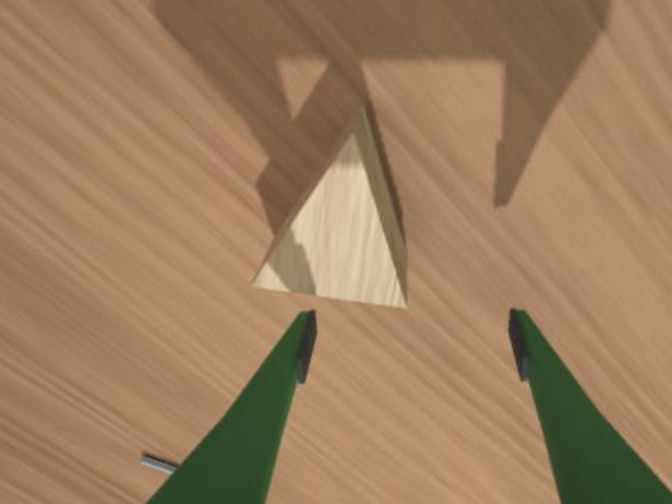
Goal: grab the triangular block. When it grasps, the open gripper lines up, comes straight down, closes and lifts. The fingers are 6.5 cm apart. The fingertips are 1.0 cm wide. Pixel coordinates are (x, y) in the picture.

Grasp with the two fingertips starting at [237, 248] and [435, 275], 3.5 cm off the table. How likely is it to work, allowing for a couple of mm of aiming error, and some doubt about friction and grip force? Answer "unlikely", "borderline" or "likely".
unlikely
